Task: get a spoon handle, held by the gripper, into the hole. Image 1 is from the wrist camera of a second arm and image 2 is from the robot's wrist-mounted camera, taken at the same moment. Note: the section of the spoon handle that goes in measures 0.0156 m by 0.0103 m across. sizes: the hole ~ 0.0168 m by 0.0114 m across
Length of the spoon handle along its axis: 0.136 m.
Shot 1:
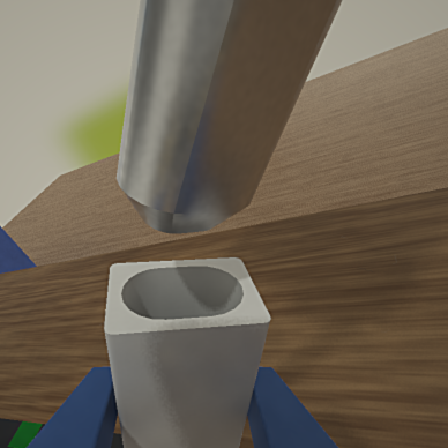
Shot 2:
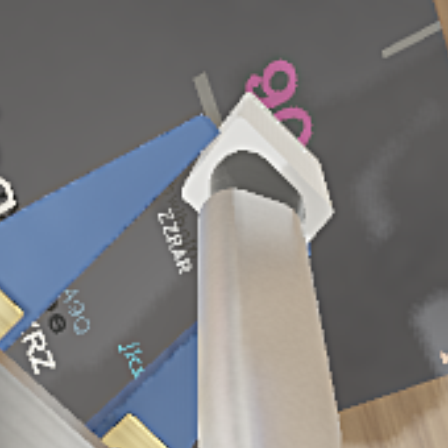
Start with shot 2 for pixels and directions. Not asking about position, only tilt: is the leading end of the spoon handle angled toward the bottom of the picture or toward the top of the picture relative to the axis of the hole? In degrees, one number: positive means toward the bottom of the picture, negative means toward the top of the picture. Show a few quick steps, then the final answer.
Leading end at (250, 216)
30 mm back along its center line: (261, 335)
If it were straight, that would be at (242, 275)
The difference has a component of 63.2 px toward the bottom of the picture
At about 8.38 px/mm, that's 63.2 / 8.38 = 7.5 mm
Its back end leans asin(7.5 / 30) = 14° that way, so its leading end points toward the top of the picture
Answer: -14
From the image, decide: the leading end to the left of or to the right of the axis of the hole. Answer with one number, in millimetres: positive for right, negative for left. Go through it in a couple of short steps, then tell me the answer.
Leading end at (250, 216), hole at (257, 202)
Gap along the axis ≈ 11.2 mm
Pushed straight in, it lands at (252, 201)
Its miss has a component of 5.5 px left
Scale that way ≈ 6.22 px/mm
Offset = 5.5 / 6.22 = 0.9 mm
Answer: -0.9
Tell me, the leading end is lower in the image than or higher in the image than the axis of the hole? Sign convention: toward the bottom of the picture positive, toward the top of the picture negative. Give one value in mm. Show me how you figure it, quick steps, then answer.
Leading end at (250, 216), hole at (257, 202)
Gap along the axis ≈ 11.2 mm
Pushed straight in, it lands at (252, 201)
Its miss has a component of 1.4 px toward the top of the picture
Scale that way ≈ 6.68 px/mm
Offset = 1.4 / 6.68 = 0.2 mm
Answer: -0.2
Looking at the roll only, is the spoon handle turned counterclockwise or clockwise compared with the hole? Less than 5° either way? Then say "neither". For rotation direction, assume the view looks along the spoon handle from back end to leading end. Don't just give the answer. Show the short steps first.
Across its leading end, its midline runs from (219, 206) to (279, 226)
Matched to the hole, that would run from (225, 196) to (273, 236)
So it's rolled about 22° counterclockwise
Answer: counterclockwise
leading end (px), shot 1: (178, 216)
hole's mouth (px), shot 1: (182, 289)
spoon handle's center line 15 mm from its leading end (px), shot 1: (222, 70)
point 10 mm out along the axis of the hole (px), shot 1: (184, 223)
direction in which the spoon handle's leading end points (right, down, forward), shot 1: [-0.26, 0.72, 0.65]
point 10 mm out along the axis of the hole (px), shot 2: (256, 216)
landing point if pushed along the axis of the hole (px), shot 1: (177, 292)
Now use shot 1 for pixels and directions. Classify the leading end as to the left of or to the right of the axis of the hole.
left
